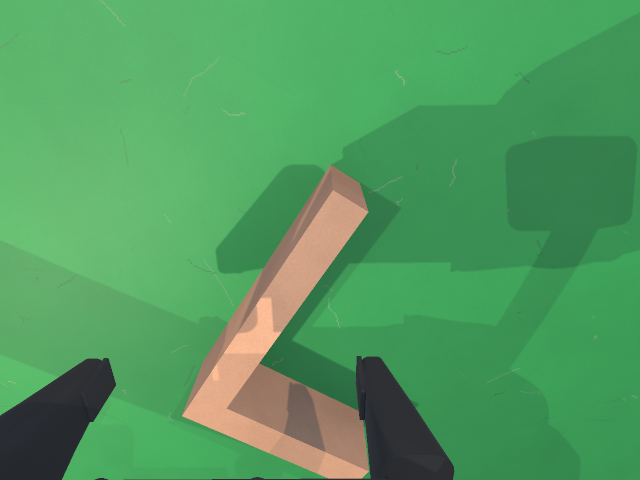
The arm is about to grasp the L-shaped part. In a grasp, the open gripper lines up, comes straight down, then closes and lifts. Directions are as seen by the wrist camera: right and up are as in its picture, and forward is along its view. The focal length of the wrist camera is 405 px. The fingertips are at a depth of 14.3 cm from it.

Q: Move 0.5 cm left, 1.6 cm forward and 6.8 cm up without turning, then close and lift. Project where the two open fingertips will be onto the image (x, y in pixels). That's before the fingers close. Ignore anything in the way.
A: (122, 185) and (340, 183)

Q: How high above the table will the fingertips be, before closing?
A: 0.8 cm

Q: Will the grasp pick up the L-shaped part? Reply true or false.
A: false
